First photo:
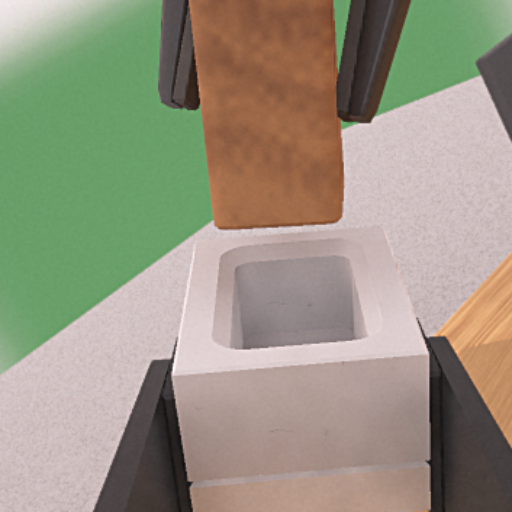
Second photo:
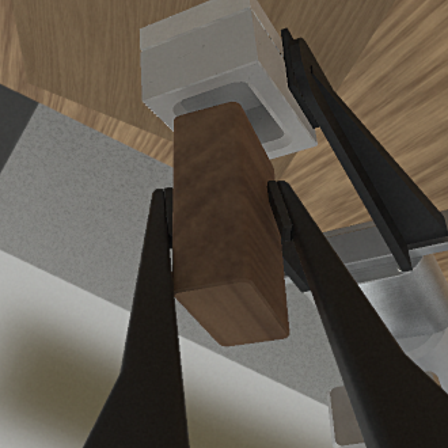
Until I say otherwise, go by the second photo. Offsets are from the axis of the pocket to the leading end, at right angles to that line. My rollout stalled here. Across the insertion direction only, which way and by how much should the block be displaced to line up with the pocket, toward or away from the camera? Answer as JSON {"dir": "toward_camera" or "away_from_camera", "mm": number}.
{"dir": "away_from_camera", "mm": 6.8}
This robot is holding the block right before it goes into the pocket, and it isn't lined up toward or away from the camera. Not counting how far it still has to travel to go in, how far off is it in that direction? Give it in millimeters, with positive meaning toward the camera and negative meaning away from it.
+6.8 mm
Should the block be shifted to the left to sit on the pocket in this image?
No
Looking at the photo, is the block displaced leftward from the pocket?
Yes
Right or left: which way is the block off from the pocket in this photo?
It's off to the left.
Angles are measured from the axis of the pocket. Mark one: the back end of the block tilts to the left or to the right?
left
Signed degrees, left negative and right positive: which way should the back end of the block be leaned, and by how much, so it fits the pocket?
+2.5°
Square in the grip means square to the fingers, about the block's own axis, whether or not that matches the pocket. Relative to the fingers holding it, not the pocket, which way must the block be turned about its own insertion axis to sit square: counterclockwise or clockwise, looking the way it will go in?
Clockwise
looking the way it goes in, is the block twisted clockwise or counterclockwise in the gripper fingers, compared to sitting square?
counterclockwise
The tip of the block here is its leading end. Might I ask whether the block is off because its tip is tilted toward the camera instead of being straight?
No
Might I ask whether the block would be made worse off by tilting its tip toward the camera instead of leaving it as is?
No
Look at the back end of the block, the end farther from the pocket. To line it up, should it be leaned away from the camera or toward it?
Away
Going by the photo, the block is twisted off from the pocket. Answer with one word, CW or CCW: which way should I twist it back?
CCW
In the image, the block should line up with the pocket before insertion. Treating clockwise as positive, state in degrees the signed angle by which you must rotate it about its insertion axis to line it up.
-4.9°
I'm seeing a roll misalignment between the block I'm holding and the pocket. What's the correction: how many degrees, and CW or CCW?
4.9° CCW
